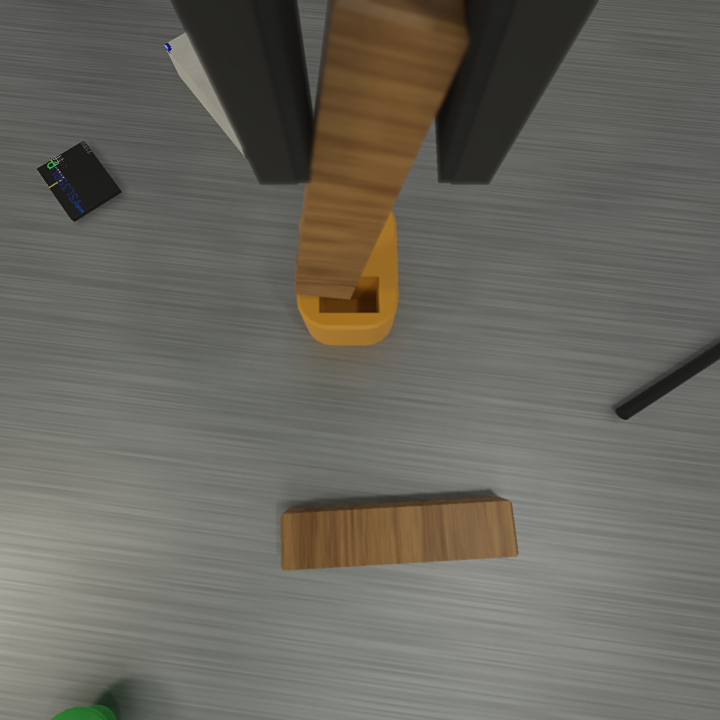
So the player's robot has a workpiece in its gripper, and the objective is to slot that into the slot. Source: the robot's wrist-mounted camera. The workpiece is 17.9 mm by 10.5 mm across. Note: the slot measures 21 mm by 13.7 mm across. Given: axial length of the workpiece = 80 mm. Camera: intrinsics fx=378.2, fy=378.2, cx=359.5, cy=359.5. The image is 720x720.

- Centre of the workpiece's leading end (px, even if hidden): (322, 283)
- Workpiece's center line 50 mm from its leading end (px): (354, 167)
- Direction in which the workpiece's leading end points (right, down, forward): [-0.22, 0.28, 0.94]
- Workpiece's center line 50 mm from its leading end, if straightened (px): (297, 178)
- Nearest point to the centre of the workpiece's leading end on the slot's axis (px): (348, 282)
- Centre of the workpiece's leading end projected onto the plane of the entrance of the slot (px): (325, 295)
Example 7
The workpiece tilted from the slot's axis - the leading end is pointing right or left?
Left
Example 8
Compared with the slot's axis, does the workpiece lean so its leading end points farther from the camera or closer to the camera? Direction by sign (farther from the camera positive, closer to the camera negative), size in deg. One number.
-2
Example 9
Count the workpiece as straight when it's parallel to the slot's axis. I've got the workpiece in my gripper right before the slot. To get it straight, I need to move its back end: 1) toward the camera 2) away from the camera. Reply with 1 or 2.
1
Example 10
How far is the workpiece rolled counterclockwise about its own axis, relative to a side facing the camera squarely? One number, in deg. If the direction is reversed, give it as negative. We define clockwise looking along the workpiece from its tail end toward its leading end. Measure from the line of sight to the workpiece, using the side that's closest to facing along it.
13
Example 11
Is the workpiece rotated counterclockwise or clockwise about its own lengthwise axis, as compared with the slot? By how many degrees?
0 deg
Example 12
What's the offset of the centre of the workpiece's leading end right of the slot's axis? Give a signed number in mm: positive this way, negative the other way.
-8
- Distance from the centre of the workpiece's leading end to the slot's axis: 8 mm
